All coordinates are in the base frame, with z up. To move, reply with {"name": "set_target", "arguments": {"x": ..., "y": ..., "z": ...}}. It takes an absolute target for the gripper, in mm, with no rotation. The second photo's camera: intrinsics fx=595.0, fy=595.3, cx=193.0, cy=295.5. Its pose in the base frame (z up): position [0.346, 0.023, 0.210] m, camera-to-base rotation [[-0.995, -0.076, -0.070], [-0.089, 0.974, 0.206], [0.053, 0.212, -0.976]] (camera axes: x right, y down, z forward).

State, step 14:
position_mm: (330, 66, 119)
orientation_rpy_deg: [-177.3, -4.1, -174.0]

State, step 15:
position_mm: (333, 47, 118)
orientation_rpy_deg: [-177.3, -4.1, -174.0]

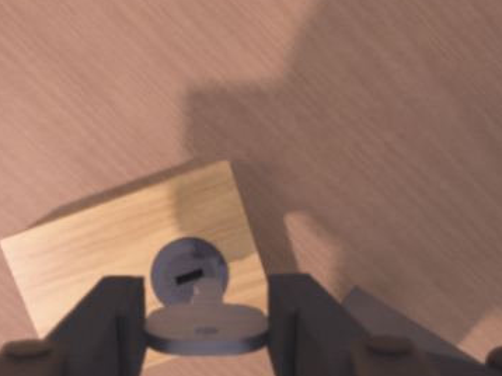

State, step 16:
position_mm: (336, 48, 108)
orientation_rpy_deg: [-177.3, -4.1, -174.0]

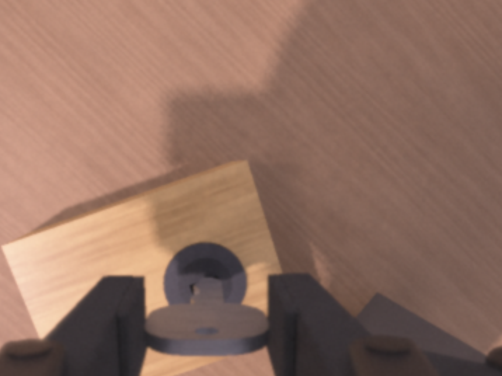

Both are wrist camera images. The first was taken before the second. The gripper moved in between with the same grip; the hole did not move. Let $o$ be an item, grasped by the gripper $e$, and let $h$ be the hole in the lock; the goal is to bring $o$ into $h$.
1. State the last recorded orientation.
[-177.3, -4.1, -174.0]
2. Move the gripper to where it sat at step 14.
{"name": "set_target", "arguments": {"x": 330, "y": 66, "z": 119}}
